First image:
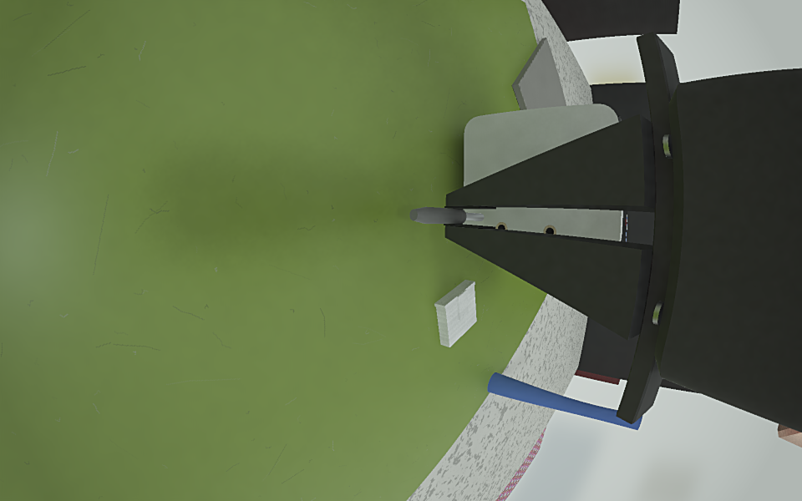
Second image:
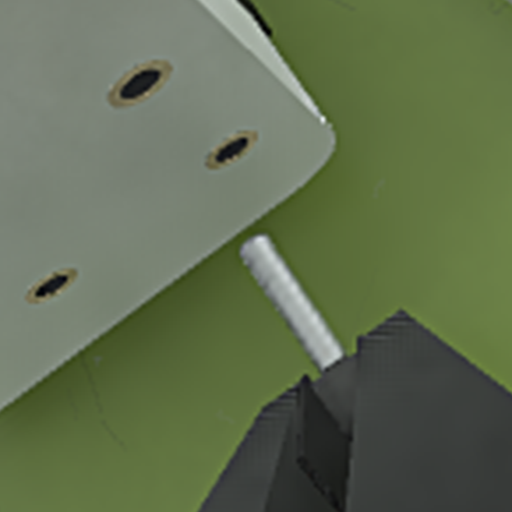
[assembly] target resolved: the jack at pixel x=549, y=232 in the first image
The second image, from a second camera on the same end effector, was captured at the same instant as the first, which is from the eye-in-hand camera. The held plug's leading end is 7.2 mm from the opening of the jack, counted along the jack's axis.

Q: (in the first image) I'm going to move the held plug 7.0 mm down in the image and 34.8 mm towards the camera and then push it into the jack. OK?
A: Not yet. Swing the held plug's back end 5.7° towards the camera, pivoting on its tip. Then make that move, and guide it straight in.
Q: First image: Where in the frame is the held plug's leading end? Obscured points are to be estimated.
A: (481, 217)
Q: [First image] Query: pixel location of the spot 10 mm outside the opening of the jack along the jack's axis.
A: (544, 232)
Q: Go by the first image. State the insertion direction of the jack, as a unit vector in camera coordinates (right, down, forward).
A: [0.68, -0.07, 0.73]
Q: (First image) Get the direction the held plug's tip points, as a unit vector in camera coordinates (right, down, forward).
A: [0.75, -0.06, 0.66]
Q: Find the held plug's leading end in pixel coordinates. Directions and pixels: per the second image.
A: (250, 241)
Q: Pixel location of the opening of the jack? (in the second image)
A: (140, 83)
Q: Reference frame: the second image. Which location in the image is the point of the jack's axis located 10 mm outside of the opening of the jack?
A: (193, 166)
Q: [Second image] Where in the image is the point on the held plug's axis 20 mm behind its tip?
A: (346, 382)
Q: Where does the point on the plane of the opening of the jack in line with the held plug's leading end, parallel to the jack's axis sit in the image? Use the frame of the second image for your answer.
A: (219, 193)
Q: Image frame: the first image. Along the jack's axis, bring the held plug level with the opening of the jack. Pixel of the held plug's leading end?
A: (487, 217)
